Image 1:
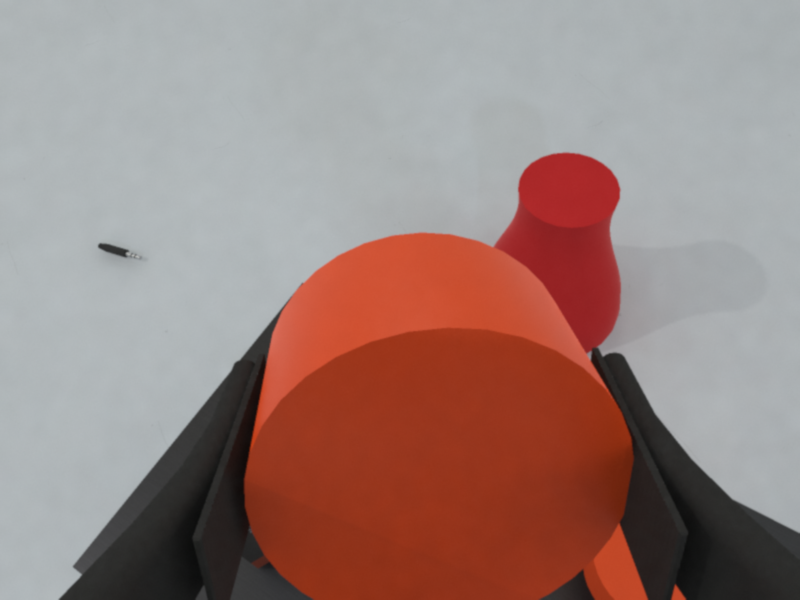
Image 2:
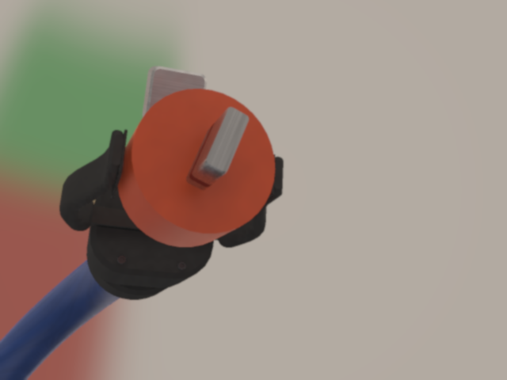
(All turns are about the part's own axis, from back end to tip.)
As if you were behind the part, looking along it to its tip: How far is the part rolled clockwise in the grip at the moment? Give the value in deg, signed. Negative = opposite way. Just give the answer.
-18
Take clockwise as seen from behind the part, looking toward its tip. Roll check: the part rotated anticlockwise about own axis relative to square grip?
Yes
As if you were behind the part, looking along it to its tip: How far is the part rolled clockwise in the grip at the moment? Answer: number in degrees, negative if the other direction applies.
-18
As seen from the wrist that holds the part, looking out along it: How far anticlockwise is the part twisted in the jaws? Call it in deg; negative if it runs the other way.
18
